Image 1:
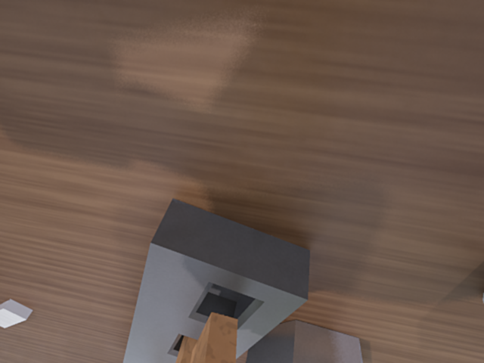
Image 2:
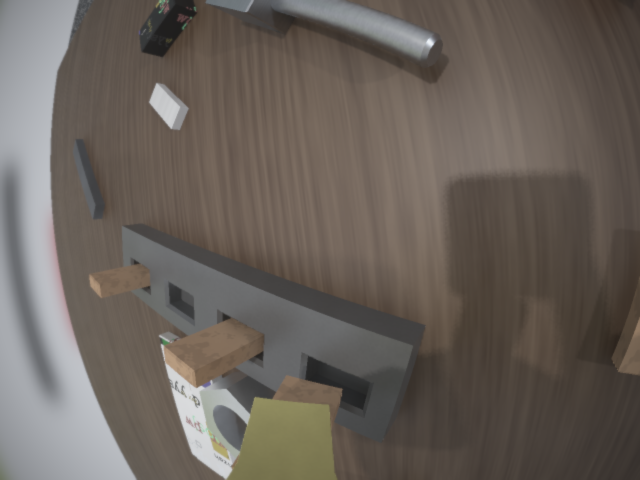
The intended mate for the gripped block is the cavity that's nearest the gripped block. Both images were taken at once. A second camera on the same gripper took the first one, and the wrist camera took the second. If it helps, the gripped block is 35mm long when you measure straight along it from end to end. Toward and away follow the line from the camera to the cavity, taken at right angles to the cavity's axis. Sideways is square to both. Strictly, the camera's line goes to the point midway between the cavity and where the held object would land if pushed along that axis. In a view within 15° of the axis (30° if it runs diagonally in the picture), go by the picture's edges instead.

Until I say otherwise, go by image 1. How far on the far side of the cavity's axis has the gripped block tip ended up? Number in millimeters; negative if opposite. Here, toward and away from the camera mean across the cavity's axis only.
3.4
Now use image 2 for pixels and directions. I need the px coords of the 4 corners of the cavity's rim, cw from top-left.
(305, 357), (368, 384), (360, 412), (302, 385)
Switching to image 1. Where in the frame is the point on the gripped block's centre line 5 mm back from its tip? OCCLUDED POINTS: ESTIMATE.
(212, 352)
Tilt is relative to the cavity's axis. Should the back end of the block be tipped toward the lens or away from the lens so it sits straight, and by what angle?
Away from the lens, 16.2°
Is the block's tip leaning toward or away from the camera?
It's leaning away from the camera.
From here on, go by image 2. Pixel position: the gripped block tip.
(313, 389)
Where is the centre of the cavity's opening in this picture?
(332, 385)
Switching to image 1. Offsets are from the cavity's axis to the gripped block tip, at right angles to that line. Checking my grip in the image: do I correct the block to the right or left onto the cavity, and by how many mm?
Right, 0.6 mm
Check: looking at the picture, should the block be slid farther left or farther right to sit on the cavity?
Farther right
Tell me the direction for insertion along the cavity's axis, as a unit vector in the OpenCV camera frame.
[0.19, -0.68, 0.71]
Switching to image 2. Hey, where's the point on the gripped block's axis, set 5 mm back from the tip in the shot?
(308, 400)
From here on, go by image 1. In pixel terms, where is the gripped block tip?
(214, 333)
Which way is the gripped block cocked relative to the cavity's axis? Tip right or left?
Left
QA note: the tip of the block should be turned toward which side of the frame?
Right
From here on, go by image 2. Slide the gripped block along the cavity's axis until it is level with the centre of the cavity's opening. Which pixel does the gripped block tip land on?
(322, 381)
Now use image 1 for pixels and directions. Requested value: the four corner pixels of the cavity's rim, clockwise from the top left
(213, 286), (256, 302), (230, 330), (194, 317)
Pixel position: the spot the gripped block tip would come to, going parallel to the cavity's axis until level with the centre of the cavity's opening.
(219, 315)
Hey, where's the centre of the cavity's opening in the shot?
(222, 310)
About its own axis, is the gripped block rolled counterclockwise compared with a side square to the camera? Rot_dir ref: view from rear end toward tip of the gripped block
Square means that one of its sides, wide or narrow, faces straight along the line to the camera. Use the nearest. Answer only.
No
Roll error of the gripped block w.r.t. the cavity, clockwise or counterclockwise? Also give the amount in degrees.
0.0°
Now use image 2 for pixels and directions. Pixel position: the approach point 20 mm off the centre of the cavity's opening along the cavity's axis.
(292, 423)
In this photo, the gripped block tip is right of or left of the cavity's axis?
Left
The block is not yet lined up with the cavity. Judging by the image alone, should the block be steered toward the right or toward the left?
Toward the right
